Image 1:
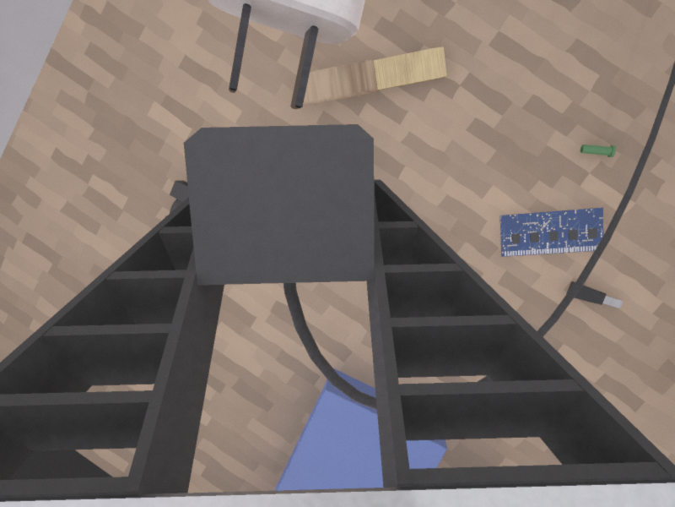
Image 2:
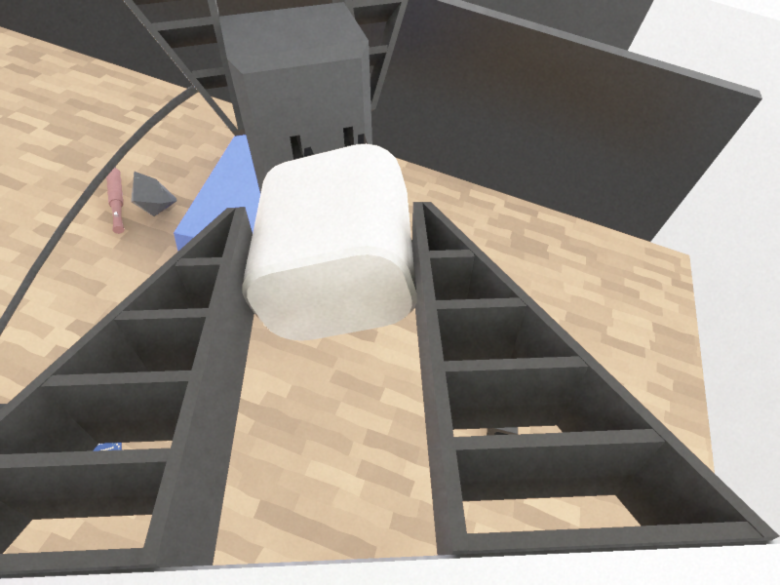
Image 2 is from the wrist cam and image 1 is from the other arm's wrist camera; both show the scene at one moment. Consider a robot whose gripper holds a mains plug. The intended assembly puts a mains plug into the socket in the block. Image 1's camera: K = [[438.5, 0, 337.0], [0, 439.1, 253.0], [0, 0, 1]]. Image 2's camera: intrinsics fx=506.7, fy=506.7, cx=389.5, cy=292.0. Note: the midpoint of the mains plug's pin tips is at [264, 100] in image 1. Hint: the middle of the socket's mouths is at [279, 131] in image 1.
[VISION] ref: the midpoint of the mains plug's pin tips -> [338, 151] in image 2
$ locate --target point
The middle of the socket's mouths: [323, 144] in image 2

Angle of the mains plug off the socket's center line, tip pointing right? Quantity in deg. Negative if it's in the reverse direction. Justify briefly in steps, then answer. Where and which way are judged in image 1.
Tip at [264, 100]
10 mm back along its center line: [274, 47]
If it were straight, that would be at [261, 45]
The difference has a component of 13.0 px right
At about 5.24 px/mm, that's 13.0 / 5.24 = 2.5 mm
Its tail end leans asin(2.5 / 10) = 14° that way, so its tip points left
So: -14

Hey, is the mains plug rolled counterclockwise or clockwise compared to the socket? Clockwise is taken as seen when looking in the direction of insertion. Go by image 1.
Counterclockwise

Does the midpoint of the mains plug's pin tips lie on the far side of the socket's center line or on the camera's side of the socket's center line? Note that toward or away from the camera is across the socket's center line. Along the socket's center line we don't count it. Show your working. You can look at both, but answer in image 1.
Image 1: tip at [264, 100], socket at [279, 131]
Image 2: tip at [338, 151], socket at [323, 144]
Let g be the gap along the axis, d the offset away from image 1's camera, and s the offset to the right in image 1
s ≈ -2.7 mm
In image 1 it looks 6.0 mm out along the axis: 1.0 g - 0.04 d = 6.0
In image 2 it looks 2.6 mm out along the axis: 0.54 g + 0.84 d - 0.08 s = 2.6
Solving: g = 6.0 mm, d = -1.0 mm
So: Camera's side

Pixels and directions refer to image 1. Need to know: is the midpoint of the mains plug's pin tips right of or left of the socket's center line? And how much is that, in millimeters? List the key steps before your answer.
Tip at [264, 100], socket at [279, 131]
Gap along the axis ≈ 6.0 mm
Pushed straight in, it lands at [266, 131]
Its miss has a component of 13.2 px left
Scale that way ≈ 4.98 px/mm
Offset = 13.2 / 4.98 = 2.7 mm
So: 2.7 mm left

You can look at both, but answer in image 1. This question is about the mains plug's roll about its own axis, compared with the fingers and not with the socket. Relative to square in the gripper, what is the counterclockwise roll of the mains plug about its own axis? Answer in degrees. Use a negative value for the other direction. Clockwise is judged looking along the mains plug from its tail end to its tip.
14
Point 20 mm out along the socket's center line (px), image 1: [274, 24]
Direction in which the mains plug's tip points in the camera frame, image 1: [-0.23, 0.95, 0.22]
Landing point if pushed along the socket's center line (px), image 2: [332, 138]
